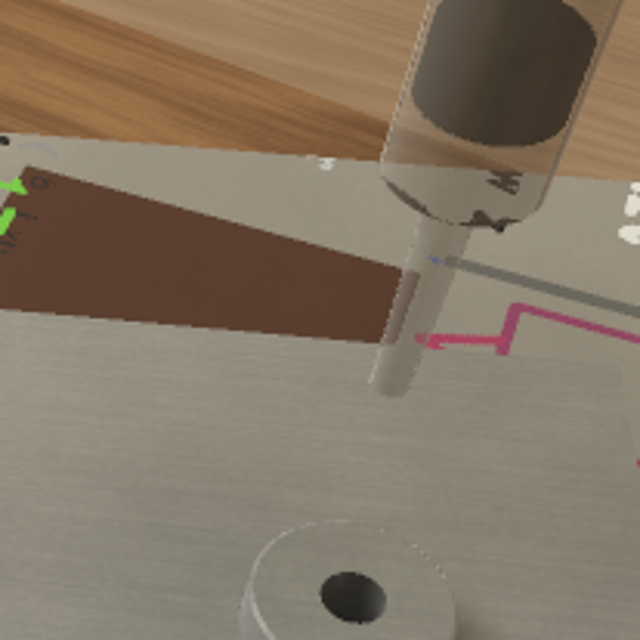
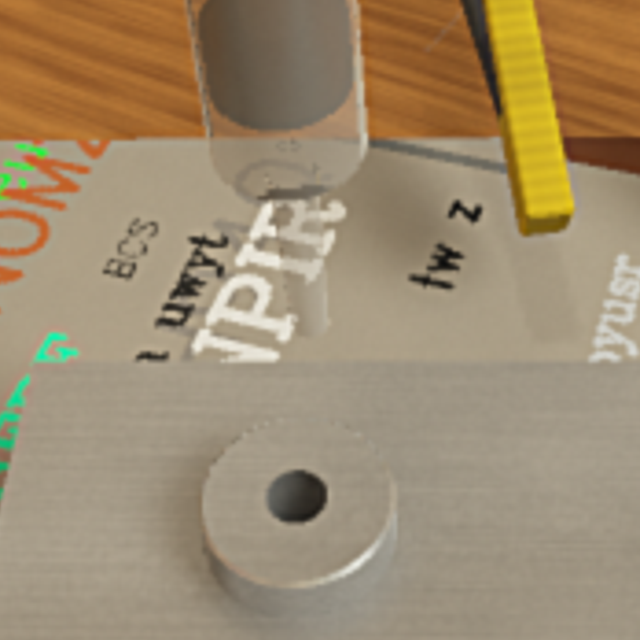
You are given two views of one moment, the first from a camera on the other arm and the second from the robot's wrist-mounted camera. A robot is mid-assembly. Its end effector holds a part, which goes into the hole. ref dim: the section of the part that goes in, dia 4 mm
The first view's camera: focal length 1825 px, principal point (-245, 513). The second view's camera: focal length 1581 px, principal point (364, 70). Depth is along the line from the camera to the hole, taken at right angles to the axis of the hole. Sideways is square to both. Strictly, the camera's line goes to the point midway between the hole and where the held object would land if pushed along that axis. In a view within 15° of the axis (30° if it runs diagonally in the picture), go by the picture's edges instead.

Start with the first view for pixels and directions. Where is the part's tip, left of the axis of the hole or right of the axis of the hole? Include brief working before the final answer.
Tip at (389, 384), hole at (353, 597)
Gap along the axis ≈ 27.6 mm
Pushed straight in, it lands at (321, 583)
Its miss has a component of 35.4 px left
Scale that way ≈ 10.99 px/mm
Offset = 35.4 / 10.99 = 3.2 mm
Answer: Left
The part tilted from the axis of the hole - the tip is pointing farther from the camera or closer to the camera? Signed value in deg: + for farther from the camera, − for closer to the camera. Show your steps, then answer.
If it were straight, the part would be seen about 46° from end-on
It's seen about 48° from end-on
Its top leans 48 - 46 = 2° farther from the camera, so its tip points closer to the camera
Answer: -2
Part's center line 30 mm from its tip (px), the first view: (494, 85)
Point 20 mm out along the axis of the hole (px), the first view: (404, 459)
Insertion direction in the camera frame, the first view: [0.03, 0.64, 0.77]
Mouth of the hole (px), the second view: (296, 496)
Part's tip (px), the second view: (309, 323)
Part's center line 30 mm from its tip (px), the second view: (279, 66)
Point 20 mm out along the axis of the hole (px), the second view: (282, 366)
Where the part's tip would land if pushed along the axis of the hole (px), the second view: (326, 508)
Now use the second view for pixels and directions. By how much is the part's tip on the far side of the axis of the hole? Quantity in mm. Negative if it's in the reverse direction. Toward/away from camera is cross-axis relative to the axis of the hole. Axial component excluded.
-1.7
